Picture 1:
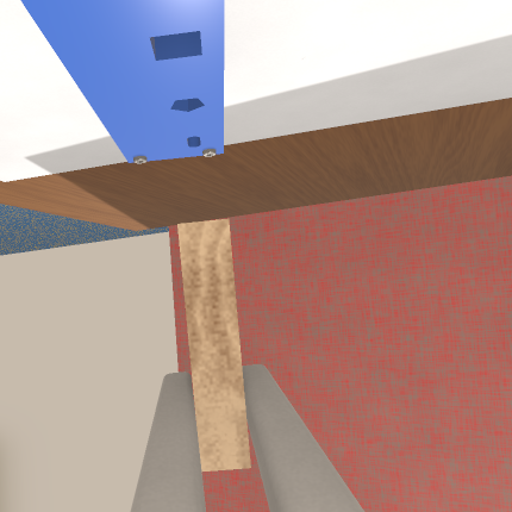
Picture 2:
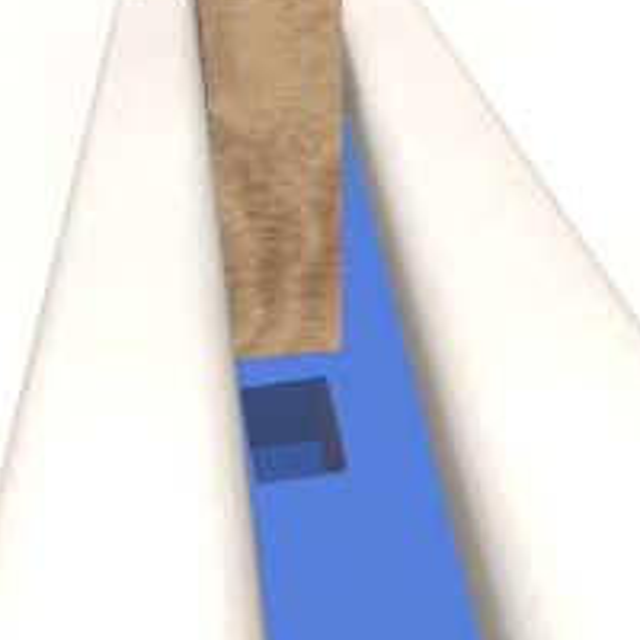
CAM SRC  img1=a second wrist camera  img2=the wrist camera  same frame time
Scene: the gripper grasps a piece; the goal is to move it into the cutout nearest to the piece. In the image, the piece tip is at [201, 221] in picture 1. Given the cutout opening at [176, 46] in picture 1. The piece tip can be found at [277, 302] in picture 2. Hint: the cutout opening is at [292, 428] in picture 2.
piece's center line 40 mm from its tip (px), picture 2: [266, 45]
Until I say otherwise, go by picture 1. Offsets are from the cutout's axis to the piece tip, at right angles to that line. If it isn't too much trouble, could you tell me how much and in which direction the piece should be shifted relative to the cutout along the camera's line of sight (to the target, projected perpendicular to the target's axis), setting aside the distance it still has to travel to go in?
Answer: 1 mm away from the camera
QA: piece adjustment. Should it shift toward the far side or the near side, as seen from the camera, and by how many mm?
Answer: Far side, 1 mm
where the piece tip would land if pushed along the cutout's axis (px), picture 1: [189, 43]
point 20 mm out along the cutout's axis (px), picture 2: [297, 368]
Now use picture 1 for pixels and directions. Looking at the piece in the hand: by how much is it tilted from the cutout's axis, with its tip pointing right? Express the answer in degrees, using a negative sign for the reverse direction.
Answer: -1
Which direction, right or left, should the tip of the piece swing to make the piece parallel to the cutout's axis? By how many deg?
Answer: right, 1°
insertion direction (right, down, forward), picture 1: [-0.06, -1.00, 0.07]
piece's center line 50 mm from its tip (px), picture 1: [222, 442]
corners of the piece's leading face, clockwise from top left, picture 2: [218, 258], [322, 249], [340, 349], [230, 359]
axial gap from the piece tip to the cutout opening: 40 mm
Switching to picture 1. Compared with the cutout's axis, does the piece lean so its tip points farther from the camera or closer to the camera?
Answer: closer
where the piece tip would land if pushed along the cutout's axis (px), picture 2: [270, 437]
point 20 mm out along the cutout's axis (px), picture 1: [182, 132]
